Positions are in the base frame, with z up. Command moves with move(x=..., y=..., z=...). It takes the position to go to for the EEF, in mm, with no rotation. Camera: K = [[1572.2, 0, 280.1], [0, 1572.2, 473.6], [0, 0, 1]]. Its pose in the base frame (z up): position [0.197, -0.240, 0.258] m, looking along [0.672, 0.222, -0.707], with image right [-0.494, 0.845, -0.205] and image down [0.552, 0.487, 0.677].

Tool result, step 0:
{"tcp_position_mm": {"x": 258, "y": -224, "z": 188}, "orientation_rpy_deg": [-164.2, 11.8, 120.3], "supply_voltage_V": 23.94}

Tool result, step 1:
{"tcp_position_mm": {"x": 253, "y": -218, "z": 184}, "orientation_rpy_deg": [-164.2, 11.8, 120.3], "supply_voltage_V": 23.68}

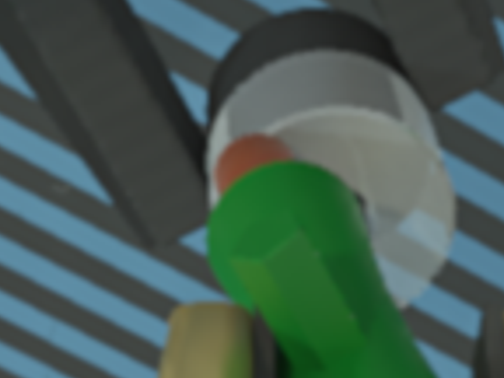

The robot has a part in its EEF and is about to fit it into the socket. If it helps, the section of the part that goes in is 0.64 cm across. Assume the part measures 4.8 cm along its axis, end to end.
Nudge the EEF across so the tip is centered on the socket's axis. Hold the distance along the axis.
move(x=254, y=-210, z=183)
